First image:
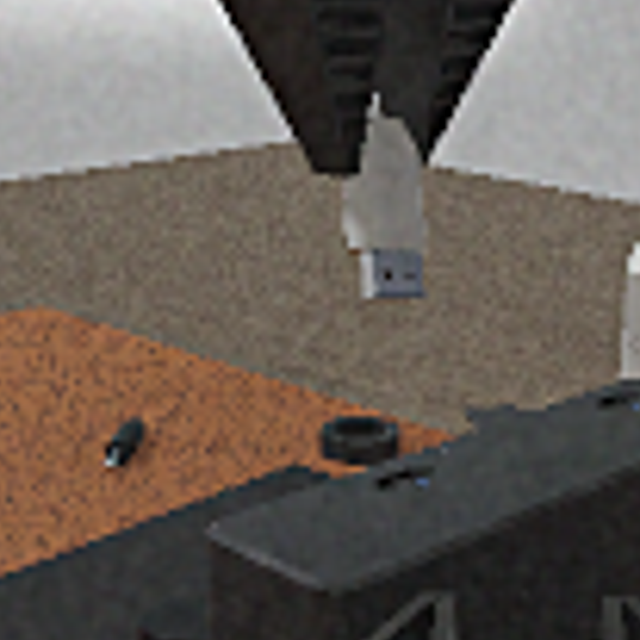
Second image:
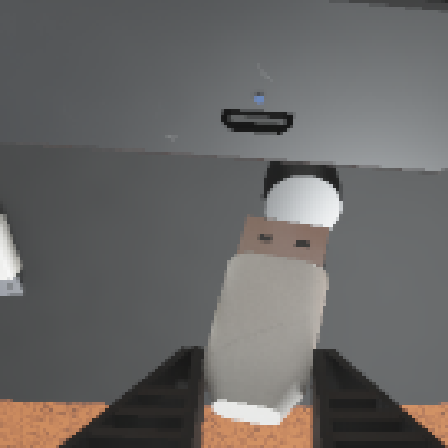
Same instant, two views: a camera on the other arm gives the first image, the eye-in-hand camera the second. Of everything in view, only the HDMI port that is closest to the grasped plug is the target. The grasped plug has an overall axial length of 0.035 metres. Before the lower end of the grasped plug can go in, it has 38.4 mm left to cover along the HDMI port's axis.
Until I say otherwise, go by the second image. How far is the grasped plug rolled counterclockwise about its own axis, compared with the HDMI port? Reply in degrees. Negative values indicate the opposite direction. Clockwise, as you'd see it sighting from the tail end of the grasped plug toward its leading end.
+4
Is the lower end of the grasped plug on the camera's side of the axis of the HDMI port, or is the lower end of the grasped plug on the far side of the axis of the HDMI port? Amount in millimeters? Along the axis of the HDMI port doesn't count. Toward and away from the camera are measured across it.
Camera's side, 0.8 mm
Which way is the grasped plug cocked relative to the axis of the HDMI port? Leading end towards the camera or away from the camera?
Towards
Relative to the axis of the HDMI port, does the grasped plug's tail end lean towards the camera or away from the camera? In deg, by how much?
Away, 18°
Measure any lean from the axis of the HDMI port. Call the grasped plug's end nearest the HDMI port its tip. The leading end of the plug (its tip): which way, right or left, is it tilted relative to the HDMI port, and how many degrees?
Right, 11°
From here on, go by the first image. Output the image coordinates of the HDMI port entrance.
(402, 477)
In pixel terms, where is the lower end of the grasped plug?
(391, 299)
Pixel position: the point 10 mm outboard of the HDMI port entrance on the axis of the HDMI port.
(404, 430)
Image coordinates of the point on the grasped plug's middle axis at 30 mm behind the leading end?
(378, 143)
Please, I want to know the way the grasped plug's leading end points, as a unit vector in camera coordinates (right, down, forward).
[0.09, 0.99, -0.06]
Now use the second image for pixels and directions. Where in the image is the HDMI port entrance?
(257, 121)
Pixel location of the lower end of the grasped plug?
(288, 228)
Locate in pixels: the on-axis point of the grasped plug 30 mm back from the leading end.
(252, 385)
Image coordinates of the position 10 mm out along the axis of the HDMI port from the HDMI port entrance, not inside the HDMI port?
(256, 146)
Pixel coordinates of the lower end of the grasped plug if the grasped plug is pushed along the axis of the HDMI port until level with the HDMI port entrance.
(285, 118)
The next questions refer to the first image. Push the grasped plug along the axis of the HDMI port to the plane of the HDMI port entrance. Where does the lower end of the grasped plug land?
(387, 486)
